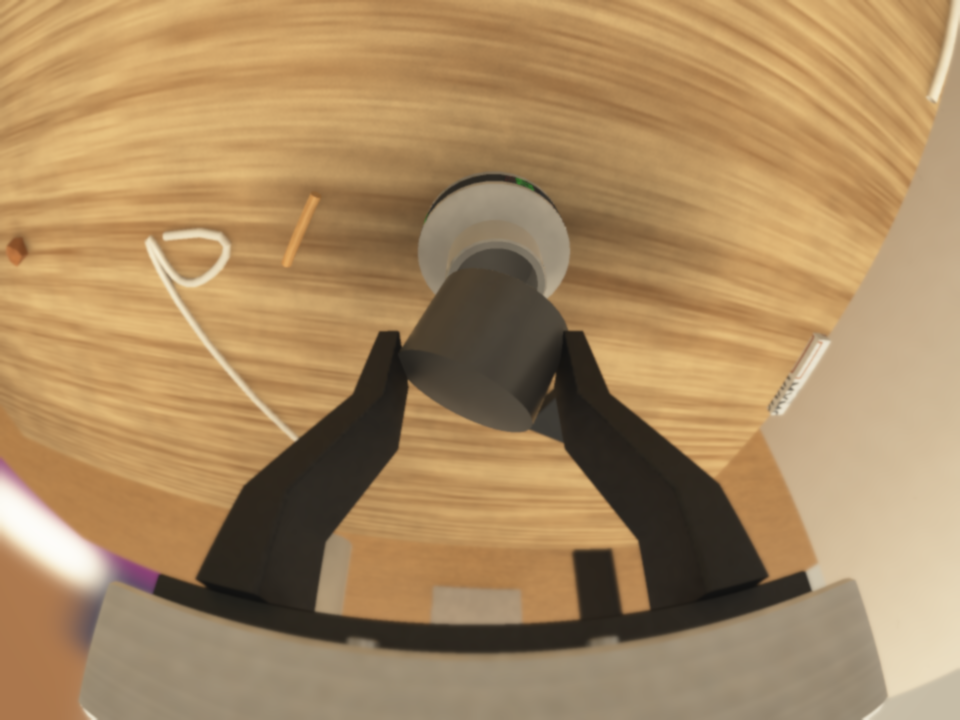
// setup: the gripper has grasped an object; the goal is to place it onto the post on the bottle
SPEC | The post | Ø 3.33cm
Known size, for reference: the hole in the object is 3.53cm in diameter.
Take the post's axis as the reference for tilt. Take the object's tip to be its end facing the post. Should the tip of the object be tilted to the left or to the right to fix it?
The tip should be tilted to the left.
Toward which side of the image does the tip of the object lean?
Right
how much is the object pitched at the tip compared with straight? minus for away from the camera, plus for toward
+20°
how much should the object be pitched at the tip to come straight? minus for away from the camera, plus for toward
-20°
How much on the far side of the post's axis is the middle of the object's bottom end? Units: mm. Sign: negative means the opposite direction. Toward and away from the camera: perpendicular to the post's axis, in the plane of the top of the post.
0.2
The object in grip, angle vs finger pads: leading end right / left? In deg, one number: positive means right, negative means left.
26
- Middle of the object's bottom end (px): (504, 316)
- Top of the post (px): (496, 286)
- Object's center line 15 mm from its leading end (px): (481, 358)
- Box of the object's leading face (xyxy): [443, 267, 568, 356]
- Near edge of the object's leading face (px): (489, 268)
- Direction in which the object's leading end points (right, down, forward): [0.43, -0.81, 0.40]
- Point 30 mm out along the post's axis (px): (499, 344)
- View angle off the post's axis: 31°
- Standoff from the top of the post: 16.9 mm
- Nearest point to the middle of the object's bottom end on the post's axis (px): (497, 316)
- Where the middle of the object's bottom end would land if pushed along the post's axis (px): (501, 286)
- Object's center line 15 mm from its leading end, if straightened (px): (506, 349)
